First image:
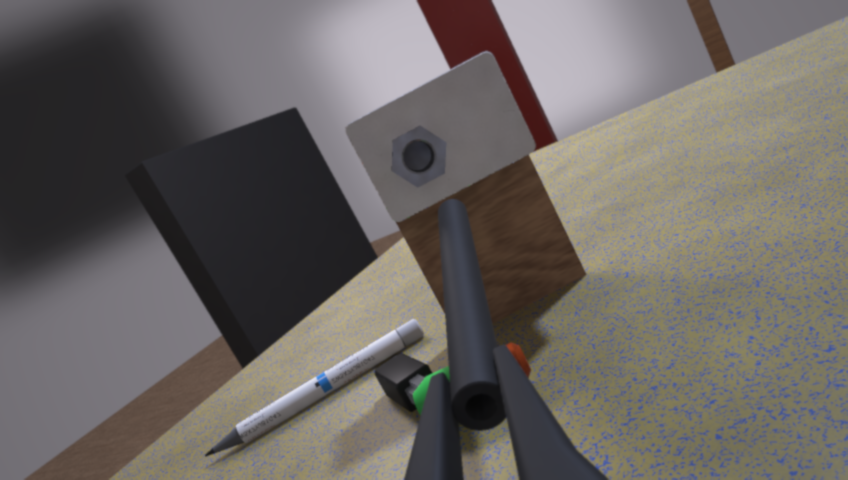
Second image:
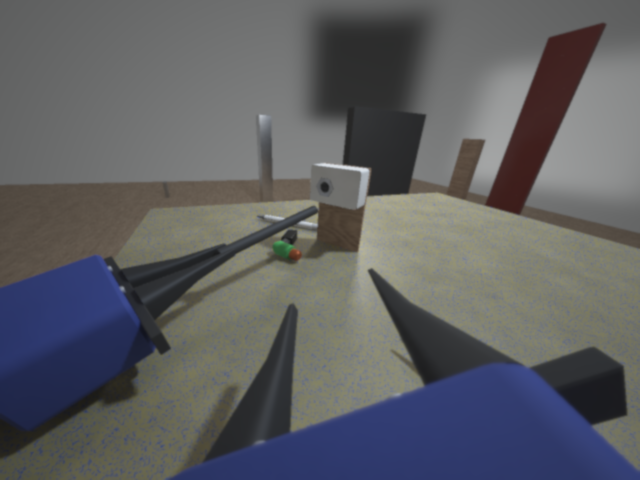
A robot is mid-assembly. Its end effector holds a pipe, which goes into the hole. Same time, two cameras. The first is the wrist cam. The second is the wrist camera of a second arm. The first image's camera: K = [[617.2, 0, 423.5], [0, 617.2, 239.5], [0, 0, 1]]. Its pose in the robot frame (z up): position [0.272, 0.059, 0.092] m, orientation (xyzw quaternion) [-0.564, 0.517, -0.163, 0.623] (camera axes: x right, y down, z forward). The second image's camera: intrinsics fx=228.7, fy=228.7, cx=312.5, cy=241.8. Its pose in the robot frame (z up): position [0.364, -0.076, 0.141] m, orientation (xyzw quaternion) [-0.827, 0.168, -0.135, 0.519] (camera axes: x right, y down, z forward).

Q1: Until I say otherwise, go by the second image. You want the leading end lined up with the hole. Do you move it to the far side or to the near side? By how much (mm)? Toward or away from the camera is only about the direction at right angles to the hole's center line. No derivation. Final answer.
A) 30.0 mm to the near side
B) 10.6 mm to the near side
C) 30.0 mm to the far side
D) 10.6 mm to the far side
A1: B
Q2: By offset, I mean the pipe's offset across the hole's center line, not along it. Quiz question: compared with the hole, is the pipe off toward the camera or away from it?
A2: Away from it
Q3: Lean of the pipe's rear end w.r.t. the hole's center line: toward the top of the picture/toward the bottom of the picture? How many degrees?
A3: Down, 3 deg
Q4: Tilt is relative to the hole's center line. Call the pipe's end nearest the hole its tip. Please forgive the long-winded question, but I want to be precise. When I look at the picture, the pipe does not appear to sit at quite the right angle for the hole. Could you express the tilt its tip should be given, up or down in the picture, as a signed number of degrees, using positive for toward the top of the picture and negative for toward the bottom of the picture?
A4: -3°
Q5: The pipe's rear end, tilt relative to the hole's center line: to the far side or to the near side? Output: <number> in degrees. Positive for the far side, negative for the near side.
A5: 11
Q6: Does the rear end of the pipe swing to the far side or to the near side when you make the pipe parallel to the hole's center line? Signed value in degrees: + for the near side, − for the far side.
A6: 11
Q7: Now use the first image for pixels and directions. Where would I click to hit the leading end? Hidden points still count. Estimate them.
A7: (452, 213)
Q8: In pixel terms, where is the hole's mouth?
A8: (419, 156)
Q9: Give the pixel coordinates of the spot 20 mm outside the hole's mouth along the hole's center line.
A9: (421, 158)
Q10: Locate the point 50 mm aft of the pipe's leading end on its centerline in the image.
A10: (458, 257)
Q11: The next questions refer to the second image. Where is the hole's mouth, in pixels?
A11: (324, 187)
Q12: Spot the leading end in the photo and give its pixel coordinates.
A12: (314, 209)
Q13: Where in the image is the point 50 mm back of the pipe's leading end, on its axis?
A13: (286, 223)
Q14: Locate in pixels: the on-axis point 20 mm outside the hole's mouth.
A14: (316, 189)
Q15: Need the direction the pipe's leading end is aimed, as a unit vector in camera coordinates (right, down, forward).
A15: [0.66, -0.40, 0.63]
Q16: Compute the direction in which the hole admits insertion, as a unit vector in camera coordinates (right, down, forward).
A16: [0.55, -0.33, 0.77]
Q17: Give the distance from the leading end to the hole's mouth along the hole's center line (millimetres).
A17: 22.6 mm
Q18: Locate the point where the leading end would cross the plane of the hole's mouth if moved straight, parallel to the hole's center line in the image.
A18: (323, 206)
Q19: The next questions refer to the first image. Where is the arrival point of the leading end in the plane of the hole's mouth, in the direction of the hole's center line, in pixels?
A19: (446, 207)
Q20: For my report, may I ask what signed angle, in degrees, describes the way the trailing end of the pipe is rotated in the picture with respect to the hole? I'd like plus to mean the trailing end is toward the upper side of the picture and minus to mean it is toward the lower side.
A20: -10°
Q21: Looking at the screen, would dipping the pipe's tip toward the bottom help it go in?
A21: Yes
